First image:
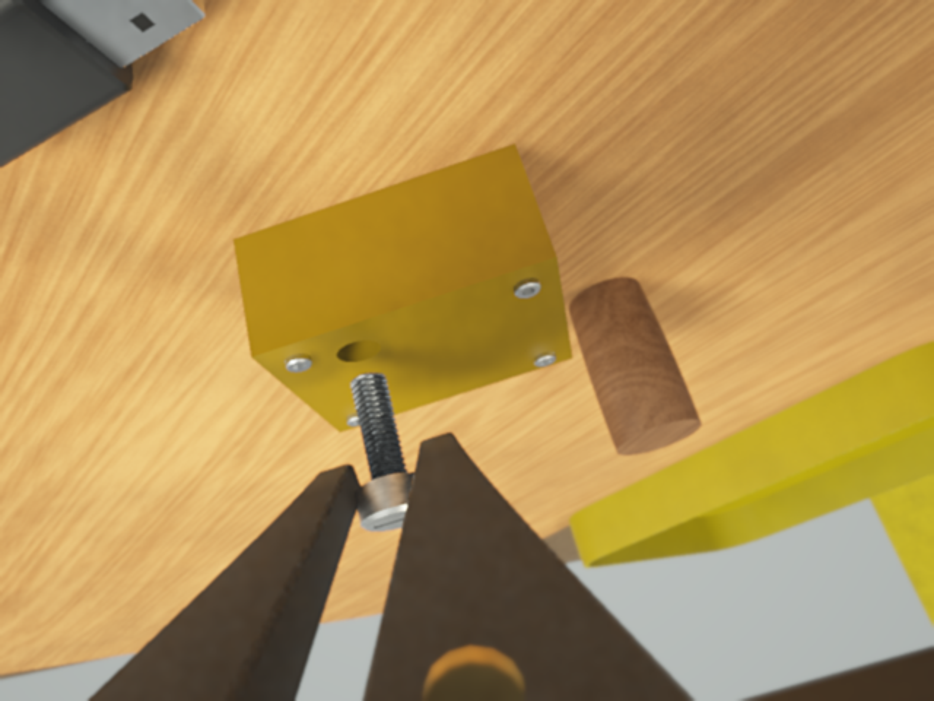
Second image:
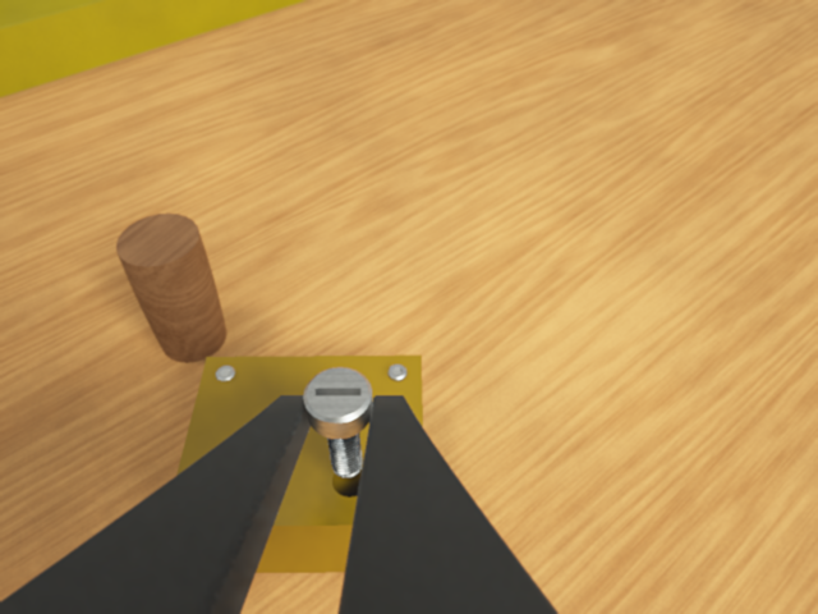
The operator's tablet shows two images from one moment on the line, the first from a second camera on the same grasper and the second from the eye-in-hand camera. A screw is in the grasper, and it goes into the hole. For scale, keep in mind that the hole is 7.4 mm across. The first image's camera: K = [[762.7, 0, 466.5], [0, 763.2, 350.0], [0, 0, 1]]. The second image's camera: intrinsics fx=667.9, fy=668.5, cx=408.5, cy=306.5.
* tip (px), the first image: (368,380)
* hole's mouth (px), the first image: (358,351)
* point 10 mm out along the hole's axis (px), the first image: (371,406)
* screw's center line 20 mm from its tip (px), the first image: (394,497)
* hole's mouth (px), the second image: (350,480)
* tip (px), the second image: (347,464)
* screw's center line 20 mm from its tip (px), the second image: (339,404)
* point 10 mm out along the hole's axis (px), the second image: (347,453)
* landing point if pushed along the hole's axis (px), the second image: (349,477)
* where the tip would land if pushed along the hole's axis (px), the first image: (362,352)
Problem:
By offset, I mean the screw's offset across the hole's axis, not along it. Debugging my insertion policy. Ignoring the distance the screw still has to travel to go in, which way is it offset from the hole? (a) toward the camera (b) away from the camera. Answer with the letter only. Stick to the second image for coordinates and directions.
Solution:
b
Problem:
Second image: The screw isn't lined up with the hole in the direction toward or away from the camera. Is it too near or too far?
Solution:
Too far
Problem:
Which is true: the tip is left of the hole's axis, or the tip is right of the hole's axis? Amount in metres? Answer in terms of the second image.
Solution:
left, 0.0003 m
